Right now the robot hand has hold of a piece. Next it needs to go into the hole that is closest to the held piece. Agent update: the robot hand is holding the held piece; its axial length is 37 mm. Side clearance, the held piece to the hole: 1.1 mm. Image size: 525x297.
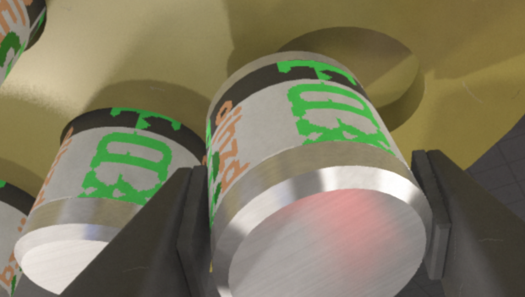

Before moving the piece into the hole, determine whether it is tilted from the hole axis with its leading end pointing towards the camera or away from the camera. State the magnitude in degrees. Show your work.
If it were straight, the piece would be seen about 48° from end-on
It's seen about 35° from end-on
Its tail end leans 48 - 35 = 13° towards the camera, so its leading end points away from the camera
So: Away, 13°

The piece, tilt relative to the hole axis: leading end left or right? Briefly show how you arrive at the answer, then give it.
Leading end at x=288, y=118
30 mm back along its center line: x=320, y=229
If it were straight, that would be at x=280, y=260
The difference has a component of 41.0 px right
At about 6.5 px/mm, that's 41.0 / 6.5 = 6.3 mm
Its tail end leans asin(6.3 / 30) = 12° that way, so its leading end points left
So: Left

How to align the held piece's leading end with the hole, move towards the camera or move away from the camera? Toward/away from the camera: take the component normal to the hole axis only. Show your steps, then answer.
Leading end at x=288, y=118, hole at x=342, y=92
Gap along the axis ≈ 6.0 mm
Pushed straight in, it lands at x=289, y=97
Its miss has a component of 4.7 px away from the camera
Scale that way ≈ 3.37 px/mm
Offset = 4.7 / 3.37 = 1.4 mm
So: Towards

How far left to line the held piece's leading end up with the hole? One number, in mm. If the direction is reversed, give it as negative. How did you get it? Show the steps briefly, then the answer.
Leading end at x=288, y=118, hole at x=342, y=92
Gap along the axis ≈ 6.0 mm
Pushed straight in, it lands at x=289, y=97
Its miss has a component of 52.9 px left
Scale that way ≈ 4.79 px/mm
Offset = 52.9 / 4.79 = 11.0 mm
So: -11.0
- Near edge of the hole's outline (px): x=346, y=26
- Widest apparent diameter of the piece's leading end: 141 px
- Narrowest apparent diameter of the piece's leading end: 114 px
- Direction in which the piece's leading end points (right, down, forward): [-0.24, -0.51, 0.82]
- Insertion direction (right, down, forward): [-0.03, -0.71, 0.70]
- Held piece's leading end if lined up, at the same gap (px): x=343, y=114
